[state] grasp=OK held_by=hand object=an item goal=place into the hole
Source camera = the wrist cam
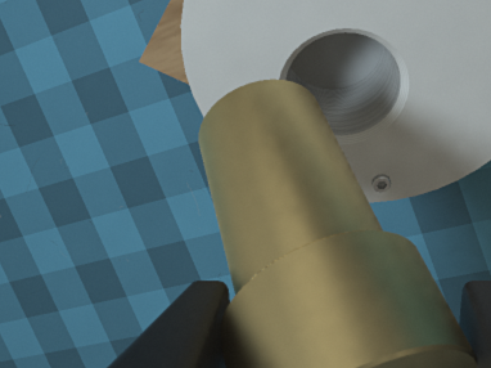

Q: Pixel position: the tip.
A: [261, 129]

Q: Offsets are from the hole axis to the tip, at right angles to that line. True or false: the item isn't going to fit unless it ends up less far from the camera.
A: False

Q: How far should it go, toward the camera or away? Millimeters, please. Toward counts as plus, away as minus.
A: -3.1 mm

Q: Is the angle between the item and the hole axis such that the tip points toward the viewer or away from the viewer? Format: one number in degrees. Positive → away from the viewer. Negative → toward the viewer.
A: -12.5

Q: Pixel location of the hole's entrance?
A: [344, 89]

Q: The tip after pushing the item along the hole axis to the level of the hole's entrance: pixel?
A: [263, 86]

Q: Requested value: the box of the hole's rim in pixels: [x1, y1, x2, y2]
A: [285, 35, 401, 139]

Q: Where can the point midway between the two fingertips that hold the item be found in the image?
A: [345, 308]

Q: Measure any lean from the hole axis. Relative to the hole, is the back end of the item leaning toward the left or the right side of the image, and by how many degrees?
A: Toward the right side, 14.2 degrees

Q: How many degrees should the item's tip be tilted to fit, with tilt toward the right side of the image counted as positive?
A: 14.2°

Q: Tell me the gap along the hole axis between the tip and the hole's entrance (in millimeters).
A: 21.2 mm

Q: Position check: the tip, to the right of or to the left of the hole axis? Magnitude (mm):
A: Left, 21.8 mm

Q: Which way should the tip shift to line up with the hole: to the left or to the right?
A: Right
